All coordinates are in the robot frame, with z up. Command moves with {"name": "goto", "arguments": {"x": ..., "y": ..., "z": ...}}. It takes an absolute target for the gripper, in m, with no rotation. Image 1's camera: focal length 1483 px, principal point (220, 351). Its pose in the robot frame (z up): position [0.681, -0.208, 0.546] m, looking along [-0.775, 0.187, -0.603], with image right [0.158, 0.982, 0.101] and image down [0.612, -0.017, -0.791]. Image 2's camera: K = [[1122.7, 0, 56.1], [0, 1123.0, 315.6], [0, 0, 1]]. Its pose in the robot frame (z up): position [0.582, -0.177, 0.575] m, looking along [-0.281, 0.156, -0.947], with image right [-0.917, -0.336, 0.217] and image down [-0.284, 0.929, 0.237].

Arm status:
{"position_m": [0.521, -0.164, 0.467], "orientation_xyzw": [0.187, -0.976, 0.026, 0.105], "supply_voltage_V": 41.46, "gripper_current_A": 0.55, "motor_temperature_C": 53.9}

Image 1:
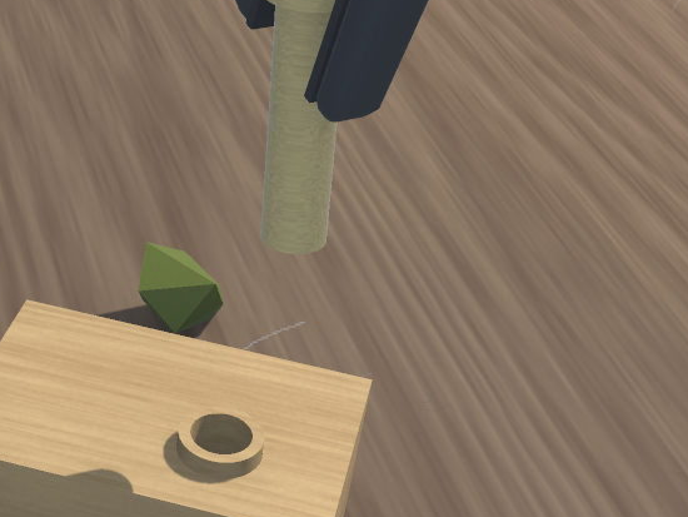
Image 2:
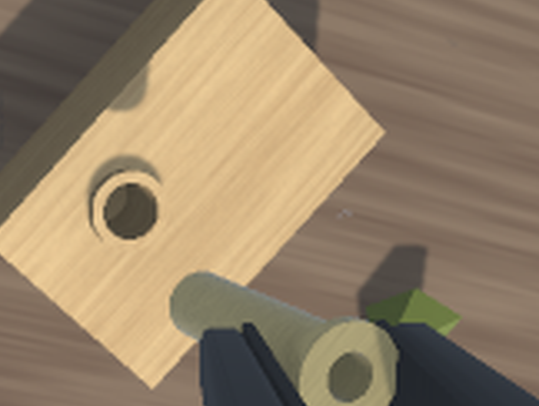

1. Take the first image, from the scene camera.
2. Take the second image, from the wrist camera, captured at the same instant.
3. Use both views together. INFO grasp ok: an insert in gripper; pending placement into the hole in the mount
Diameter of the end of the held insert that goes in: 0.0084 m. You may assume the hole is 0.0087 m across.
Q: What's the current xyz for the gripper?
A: [0.521, -0.164, 0.467]
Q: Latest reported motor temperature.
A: 53.9 C
